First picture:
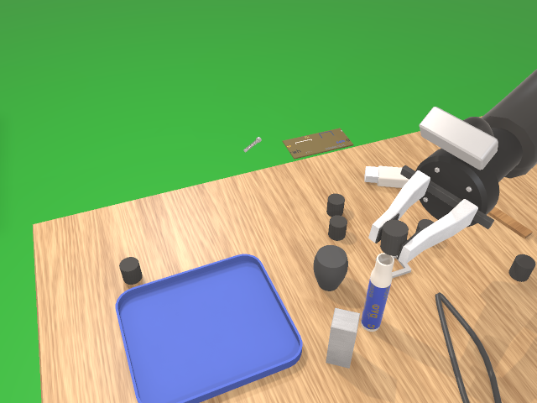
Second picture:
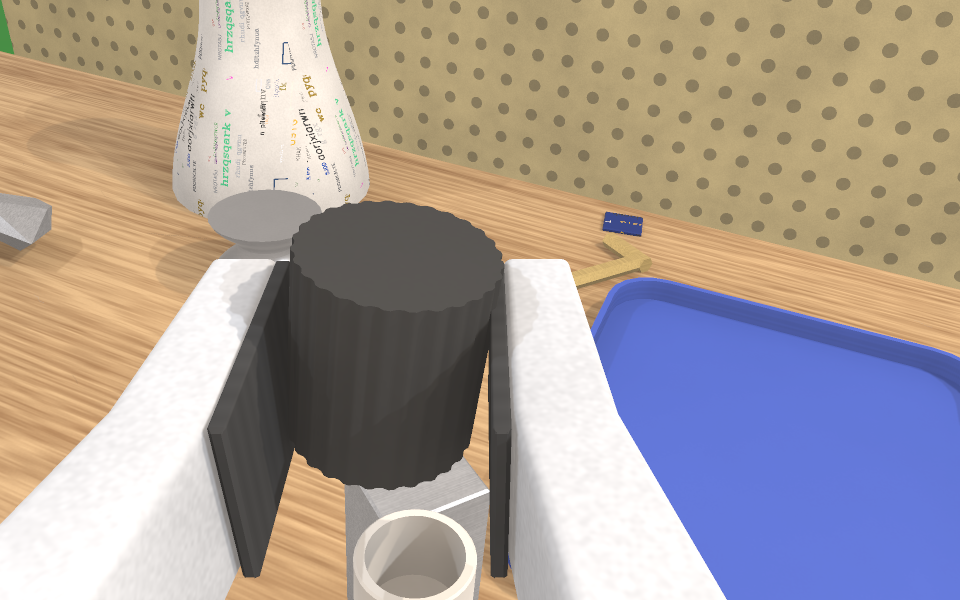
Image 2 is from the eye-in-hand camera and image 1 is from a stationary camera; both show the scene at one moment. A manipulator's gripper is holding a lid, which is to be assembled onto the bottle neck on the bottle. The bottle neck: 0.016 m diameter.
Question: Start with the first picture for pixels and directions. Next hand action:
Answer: Swing the lid's top 4 deg to the right and 2 deg toward the viewer, pivoting on its bottom. Shift the lid 4 mm to the left and 4 mm away from the viewer. Then push it straight on.
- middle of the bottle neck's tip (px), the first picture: (385, 259)
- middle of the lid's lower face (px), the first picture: (392, 247)
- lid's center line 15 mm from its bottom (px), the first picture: (394, 234)
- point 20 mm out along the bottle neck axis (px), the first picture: (389, 244)
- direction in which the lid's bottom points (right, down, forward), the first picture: [0.05, 0.77, 0.64]
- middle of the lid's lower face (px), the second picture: (380, 420)
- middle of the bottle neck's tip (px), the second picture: (415, 555)
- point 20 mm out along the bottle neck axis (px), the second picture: (420, 441)
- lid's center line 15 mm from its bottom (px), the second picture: (392, 315)
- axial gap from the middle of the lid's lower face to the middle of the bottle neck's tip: 21 mm
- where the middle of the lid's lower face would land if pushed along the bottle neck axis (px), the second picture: (379, 542)
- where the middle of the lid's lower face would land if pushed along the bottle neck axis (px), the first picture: (388, 263)
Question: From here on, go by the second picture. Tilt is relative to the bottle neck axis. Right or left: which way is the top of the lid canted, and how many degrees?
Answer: Right, 4 degrees
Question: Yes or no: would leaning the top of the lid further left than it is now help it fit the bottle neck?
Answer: yes
